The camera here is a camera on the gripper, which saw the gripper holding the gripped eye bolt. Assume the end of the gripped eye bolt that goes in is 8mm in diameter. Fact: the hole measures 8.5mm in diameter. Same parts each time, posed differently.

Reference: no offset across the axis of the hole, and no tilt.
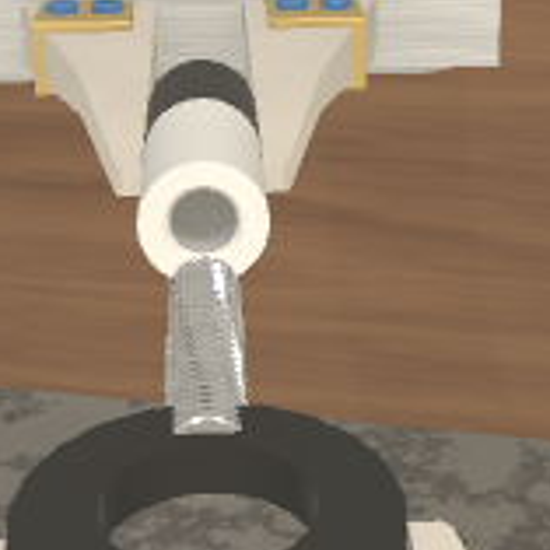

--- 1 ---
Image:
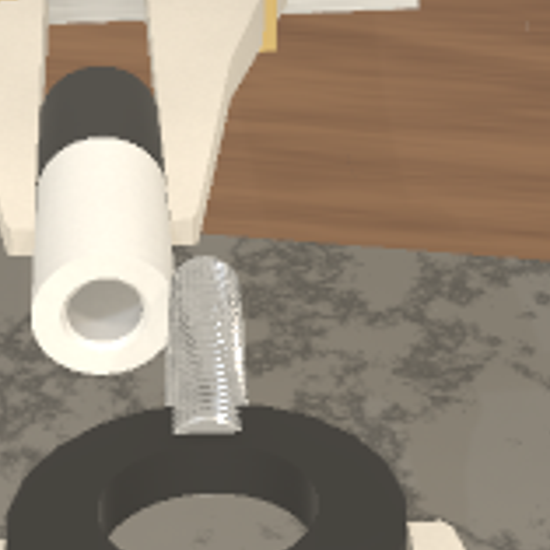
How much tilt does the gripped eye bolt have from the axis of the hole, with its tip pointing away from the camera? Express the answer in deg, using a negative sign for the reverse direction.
11
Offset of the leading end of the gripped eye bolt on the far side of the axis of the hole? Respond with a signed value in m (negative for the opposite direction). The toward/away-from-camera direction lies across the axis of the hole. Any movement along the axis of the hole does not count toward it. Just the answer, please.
-0.003
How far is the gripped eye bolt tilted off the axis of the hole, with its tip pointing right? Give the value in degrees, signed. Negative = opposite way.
4

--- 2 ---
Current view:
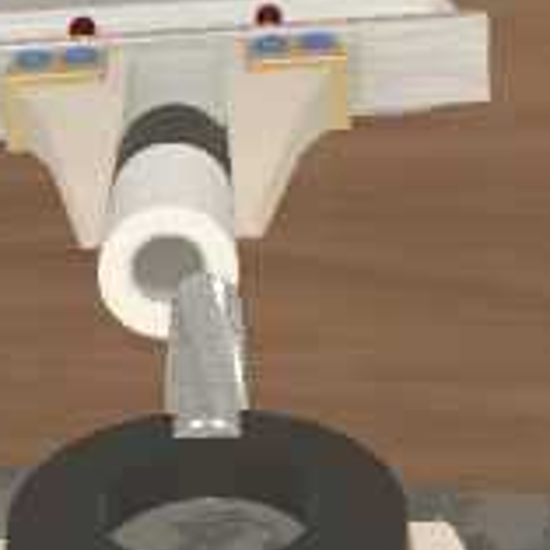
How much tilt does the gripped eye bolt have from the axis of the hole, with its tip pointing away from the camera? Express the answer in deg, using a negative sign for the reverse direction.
0
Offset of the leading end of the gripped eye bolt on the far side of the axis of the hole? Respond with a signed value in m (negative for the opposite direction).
0.000
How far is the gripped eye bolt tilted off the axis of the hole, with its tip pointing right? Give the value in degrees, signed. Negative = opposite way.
0

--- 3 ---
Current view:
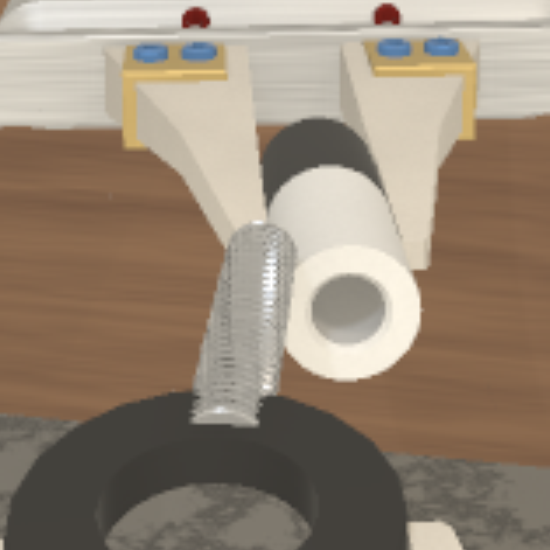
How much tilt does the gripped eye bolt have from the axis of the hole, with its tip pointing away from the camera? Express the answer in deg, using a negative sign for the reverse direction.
-4
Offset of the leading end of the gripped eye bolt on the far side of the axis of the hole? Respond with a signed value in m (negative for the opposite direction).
-0.010
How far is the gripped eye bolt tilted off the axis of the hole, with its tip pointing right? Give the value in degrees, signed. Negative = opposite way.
9

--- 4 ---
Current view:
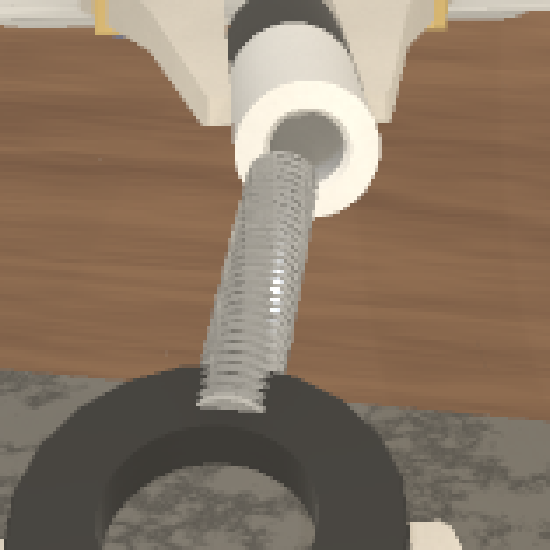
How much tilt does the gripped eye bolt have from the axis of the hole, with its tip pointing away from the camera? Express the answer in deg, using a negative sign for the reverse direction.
-16
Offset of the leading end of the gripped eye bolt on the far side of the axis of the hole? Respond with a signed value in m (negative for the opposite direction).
0.000
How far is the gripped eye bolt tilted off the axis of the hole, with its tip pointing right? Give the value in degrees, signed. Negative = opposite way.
14

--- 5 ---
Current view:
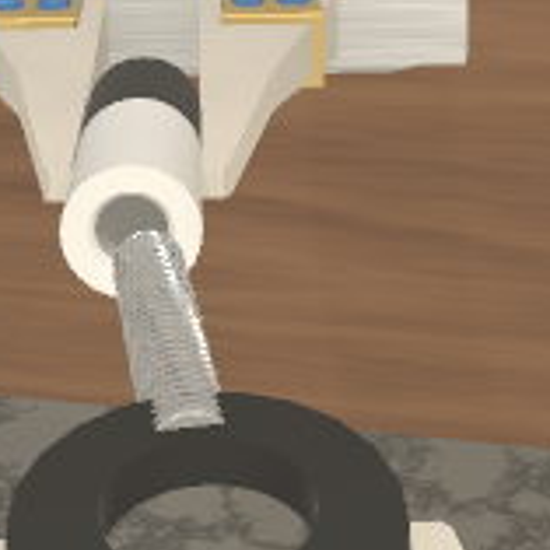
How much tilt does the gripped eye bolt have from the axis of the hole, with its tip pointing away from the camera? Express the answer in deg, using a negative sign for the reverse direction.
-4
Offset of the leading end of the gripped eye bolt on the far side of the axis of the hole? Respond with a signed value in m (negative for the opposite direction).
0.000
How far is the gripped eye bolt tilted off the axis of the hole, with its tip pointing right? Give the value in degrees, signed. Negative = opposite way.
-8

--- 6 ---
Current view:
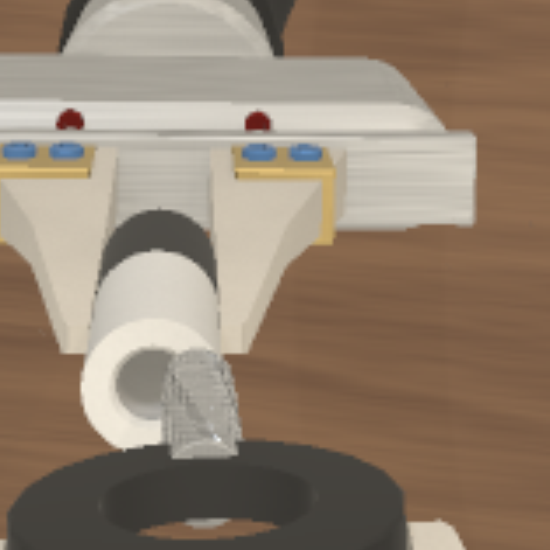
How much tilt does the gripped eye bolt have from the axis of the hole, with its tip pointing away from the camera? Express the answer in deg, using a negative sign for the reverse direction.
8
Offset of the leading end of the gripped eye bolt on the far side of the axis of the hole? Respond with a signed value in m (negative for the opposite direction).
-0.002
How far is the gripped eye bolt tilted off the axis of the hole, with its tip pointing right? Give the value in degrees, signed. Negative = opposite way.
0
